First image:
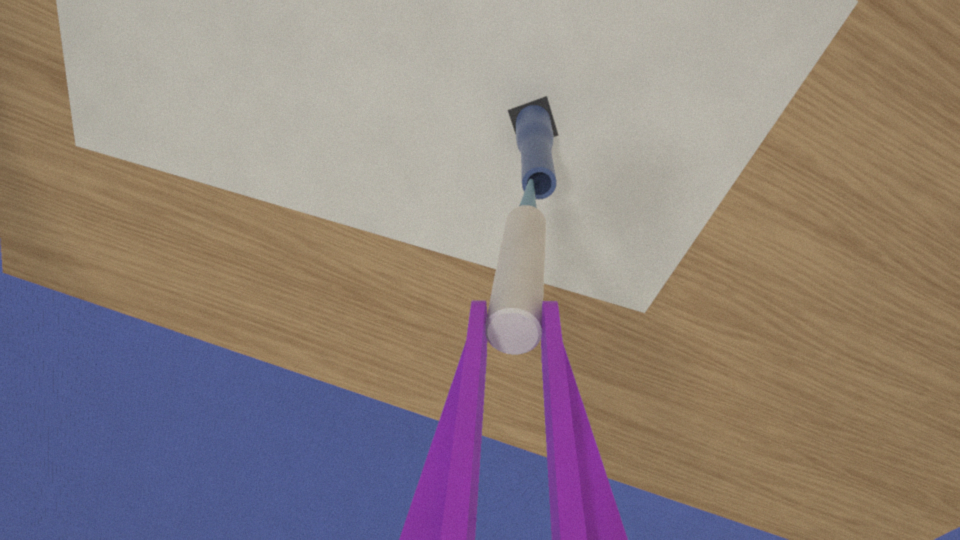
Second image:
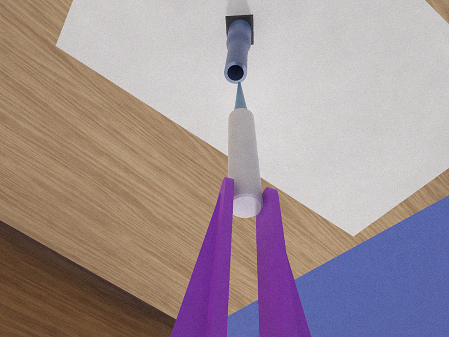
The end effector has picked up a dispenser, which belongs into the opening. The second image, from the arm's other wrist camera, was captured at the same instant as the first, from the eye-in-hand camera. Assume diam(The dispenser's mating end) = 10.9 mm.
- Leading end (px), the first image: (530, 181)
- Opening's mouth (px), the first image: (539, 183)
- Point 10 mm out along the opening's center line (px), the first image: (539, 191)
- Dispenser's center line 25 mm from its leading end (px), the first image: (528, 199)
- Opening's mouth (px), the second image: (235, 72)
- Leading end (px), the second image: (239, 83)
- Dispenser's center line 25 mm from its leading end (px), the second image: (240, 98)
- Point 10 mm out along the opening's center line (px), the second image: (235, 78)
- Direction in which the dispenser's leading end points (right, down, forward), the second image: [0.01, -0.65, 0.76]
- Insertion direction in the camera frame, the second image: [0.07, -0.62, 0.78]
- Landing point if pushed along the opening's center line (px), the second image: (239, 79)
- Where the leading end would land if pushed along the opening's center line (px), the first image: (530, 176)
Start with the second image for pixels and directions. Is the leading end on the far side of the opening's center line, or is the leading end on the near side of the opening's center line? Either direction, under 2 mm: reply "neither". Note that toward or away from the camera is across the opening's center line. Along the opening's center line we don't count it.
Far side
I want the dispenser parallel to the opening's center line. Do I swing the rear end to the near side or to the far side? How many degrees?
3 deg to the near side
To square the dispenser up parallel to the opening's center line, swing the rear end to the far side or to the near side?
Near side
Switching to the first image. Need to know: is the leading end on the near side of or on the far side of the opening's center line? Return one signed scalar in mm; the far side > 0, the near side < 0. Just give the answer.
-4.7
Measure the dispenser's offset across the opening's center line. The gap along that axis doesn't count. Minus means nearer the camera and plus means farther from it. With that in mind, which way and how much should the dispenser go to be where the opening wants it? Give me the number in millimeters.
+4.7 mm
